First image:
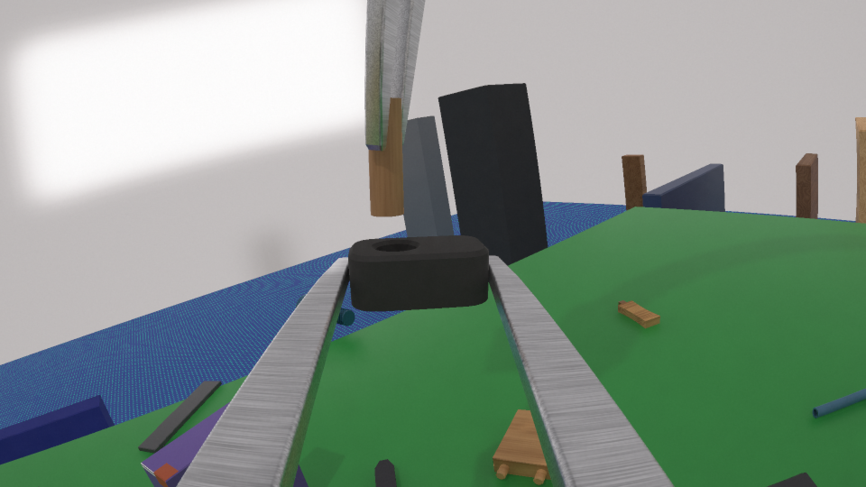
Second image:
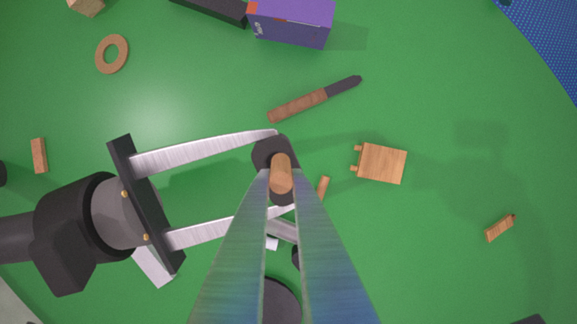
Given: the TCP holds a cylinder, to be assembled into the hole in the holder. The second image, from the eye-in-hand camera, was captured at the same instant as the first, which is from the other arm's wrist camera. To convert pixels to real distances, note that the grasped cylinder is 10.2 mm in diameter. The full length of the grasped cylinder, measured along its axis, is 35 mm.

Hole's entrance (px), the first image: (395, 245)
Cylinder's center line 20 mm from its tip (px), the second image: (280, 173)
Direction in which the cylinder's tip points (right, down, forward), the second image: [-0.03, -0.26, 0.96]
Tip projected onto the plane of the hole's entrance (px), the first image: (388, 242)
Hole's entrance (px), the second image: (276, 163)
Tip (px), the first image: (387, 214)

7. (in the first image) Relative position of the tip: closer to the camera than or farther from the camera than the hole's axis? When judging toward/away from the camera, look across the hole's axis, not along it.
Farther

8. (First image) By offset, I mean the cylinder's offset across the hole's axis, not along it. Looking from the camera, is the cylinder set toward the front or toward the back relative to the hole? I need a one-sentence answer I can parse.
It is set toward the back.
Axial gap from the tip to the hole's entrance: 9 mm
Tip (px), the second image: (280, 162)
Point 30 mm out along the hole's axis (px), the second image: (275, 180)

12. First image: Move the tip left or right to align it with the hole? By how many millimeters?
2 mm right
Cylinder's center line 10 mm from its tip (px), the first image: (386, 181)
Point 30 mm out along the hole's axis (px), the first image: (392, 144)
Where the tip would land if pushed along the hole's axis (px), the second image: (280, 157)
